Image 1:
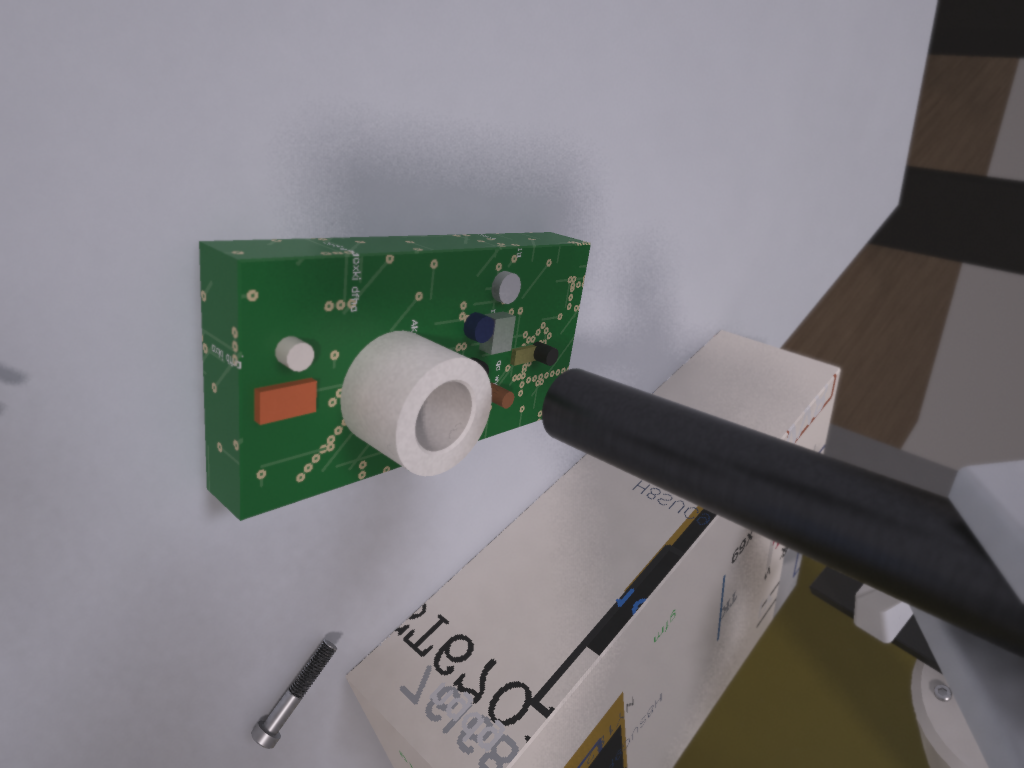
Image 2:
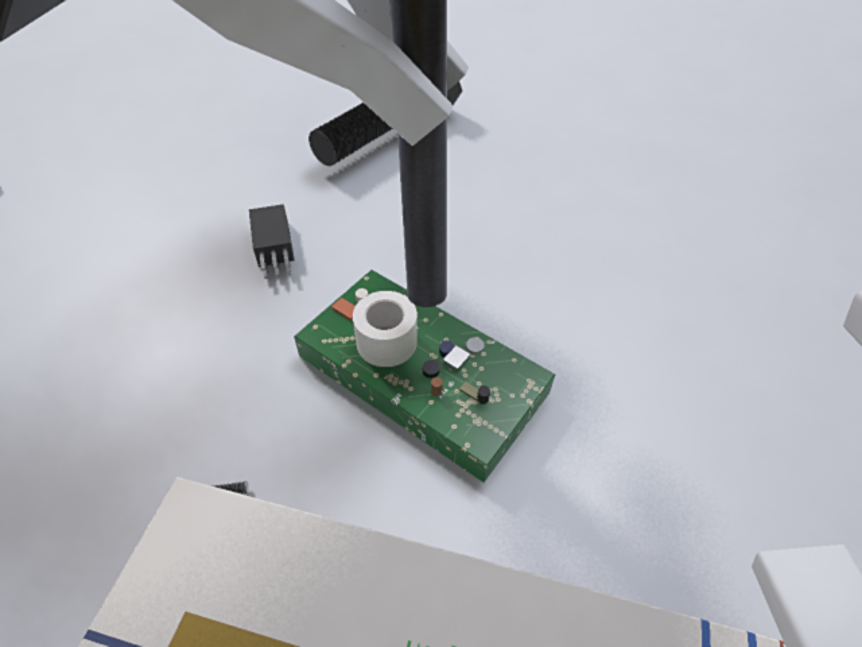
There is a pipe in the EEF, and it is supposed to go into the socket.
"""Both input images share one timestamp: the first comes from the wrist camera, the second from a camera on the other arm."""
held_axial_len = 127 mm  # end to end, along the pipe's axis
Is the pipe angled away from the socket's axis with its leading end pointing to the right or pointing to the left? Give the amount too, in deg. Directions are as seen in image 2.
right, 1°
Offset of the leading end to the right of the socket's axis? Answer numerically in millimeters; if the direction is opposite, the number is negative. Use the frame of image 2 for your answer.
14.6
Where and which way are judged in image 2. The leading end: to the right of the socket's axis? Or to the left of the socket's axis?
right
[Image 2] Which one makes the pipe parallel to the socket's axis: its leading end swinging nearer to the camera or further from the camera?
further
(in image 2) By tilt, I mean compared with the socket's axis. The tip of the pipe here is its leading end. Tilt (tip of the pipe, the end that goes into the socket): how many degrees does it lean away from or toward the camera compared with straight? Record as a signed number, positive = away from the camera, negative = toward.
-8°
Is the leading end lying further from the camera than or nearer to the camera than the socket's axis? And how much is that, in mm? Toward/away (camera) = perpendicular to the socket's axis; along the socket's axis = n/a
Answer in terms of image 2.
nearer, 5.0 mm
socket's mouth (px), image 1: (446, 418)
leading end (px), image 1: (568, 404)
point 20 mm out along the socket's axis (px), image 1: (530, 464)
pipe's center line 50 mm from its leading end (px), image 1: (859, 522)
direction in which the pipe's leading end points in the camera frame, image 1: [-0.66, -0.27, 0.70]
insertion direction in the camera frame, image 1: [-0.73, -0.34, 0.60]
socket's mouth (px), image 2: (384, 314)
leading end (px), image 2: (427, 294)
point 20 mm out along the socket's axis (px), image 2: (381, 274)
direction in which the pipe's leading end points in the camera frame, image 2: [0.02, 0.74, 0.68]
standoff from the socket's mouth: 15.3 mm
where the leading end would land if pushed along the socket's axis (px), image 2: (426, 324)
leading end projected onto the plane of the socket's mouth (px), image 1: (506, 375)
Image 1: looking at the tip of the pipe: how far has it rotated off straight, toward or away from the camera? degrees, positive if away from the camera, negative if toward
+8°
